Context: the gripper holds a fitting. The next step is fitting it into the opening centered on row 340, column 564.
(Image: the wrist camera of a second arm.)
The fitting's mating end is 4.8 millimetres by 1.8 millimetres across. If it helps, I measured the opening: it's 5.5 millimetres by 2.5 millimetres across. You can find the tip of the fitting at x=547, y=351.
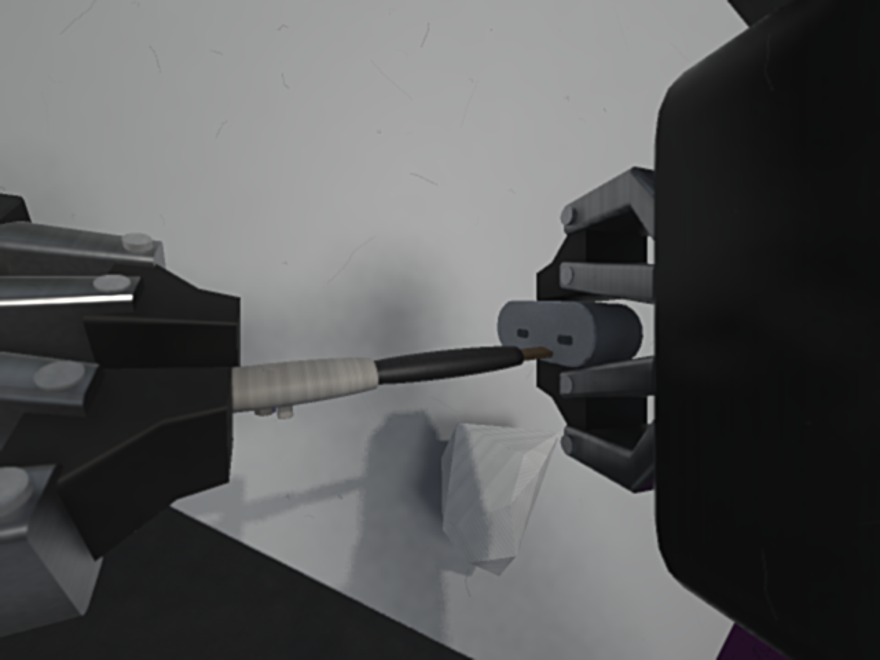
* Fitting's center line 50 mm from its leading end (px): x=358, y=374
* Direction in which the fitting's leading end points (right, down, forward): [0.91, -0.07, 0.41]

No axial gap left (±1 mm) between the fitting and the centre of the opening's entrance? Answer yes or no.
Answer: Yes
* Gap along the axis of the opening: 0.2 mm
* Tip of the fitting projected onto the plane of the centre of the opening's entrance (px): x=547, y=351
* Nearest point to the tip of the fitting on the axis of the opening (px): x=564, y=340

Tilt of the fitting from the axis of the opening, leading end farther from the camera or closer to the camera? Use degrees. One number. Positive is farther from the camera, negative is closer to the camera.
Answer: -1

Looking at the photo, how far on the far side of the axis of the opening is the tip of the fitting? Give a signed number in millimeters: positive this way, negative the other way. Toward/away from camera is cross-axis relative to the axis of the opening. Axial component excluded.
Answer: 6.5

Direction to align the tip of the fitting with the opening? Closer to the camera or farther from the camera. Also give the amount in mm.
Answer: Closer, 6.5 mm

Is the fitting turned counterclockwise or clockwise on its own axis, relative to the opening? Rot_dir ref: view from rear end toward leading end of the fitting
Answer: Clockwise

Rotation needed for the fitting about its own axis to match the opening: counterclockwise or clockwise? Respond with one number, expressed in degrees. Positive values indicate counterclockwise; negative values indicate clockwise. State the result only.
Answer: 12

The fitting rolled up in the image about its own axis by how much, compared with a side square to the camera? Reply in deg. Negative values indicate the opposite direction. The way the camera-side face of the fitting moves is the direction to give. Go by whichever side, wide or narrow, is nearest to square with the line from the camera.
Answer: -25

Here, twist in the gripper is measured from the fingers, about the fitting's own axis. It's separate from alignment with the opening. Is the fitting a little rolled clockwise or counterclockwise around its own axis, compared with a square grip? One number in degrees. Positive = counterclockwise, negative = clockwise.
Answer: 22

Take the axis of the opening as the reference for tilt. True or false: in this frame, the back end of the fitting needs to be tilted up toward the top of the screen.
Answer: True

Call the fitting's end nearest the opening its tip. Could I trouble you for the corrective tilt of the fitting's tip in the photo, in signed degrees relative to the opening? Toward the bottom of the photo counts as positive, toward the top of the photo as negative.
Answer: +4°
